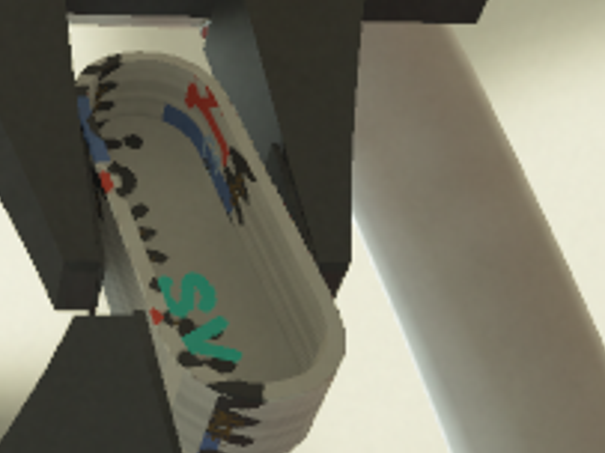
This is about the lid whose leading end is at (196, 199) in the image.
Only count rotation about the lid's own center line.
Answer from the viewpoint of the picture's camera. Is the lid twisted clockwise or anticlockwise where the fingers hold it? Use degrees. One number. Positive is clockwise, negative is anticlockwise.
-9
